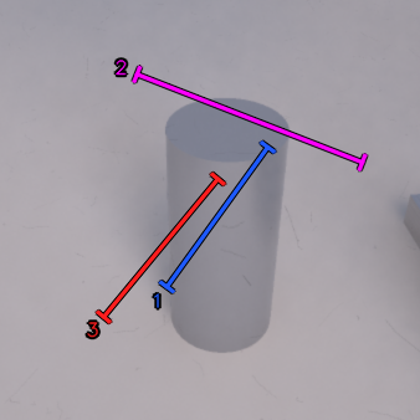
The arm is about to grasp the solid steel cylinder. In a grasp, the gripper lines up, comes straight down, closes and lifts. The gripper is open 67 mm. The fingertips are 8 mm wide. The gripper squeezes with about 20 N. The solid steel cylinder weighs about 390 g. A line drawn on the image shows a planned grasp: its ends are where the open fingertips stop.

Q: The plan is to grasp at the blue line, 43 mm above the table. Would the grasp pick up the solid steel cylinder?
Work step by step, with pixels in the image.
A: Open fingertips: [166, 286] and [267, 147]
Way in: clear.
The fingers overlap it by 24 mm from their tips.
Width at the pads: 30 mm
Once gripped, the pads press on it head-on.
Weight: about 390 g
Center of mass: [223, 230], 0 mm horizontally from the middle of where it's gripped
The pads can hold that.
Answer: Yes
